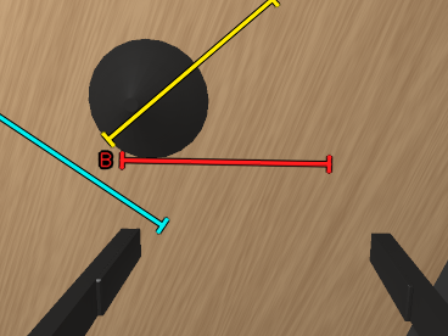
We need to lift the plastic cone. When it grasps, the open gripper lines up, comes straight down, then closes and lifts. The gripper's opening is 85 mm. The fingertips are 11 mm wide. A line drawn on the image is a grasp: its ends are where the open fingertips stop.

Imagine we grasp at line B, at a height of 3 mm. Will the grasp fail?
Yes.
